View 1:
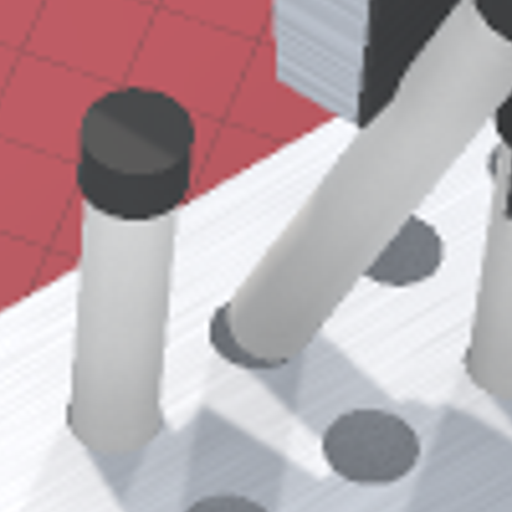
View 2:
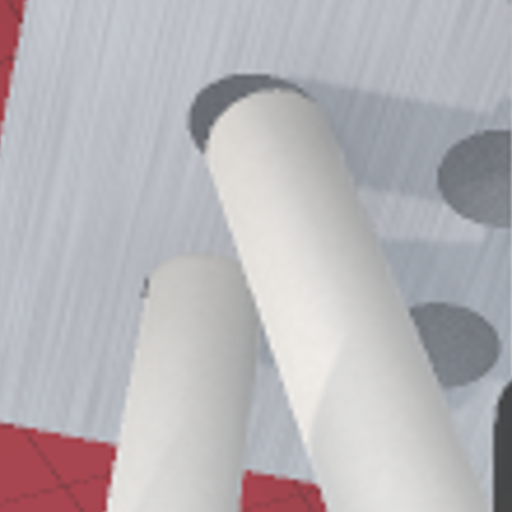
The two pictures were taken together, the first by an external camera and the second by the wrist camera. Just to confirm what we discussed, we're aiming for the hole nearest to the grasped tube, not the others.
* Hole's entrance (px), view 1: (256, 332)
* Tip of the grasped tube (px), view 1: (266, 323)
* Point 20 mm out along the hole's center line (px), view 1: (269, 206)
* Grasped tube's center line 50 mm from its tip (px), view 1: (438, 106)
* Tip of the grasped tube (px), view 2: (265, 134)
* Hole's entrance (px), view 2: (255, 125)
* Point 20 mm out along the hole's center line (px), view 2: (225, 333)
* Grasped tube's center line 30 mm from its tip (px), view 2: (389, 459)
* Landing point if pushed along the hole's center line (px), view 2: (267, 120)
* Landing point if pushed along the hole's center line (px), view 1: (265, 332)

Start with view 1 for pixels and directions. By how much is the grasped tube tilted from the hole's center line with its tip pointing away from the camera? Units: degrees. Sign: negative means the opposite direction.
11

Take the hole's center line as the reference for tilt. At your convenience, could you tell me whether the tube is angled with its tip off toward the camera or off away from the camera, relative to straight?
Away

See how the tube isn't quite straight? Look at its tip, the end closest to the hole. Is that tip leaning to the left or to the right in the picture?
Left

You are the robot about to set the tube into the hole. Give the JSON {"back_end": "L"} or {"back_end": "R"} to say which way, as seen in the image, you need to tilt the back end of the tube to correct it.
{"back_end": "L"}
